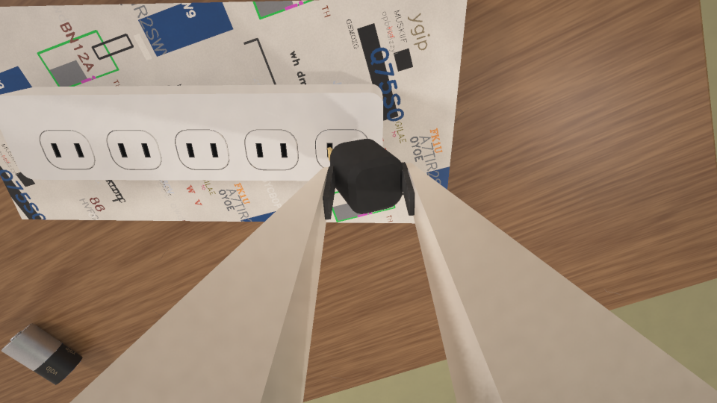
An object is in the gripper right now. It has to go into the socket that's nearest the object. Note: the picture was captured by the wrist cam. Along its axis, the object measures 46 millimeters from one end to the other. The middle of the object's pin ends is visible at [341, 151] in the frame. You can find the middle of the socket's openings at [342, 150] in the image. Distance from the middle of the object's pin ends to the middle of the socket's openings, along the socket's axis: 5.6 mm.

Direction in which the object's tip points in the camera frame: [-0.35, -0.43, 0.83]
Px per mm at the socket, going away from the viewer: 1.8
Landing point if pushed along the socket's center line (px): [342, 147]
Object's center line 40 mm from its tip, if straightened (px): [333, 184]
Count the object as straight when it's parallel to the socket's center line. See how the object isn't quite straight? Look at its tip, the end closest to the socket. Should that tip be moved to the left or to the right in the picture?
Right
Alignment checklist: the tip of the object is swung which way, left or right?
left
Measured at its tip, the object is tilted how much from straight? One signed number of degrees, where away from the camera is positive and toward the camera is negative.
+6°
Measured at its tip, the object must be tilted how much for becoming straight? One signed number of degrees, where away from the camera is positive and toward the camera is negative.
-6°
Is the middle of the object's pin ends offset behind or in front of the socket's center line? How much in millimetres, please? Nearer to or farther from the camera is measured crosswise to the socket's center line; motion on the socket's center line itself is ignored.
In front, 2 mm
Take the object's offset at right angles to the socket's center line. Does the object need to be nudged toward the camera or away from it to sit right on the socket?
Away from it
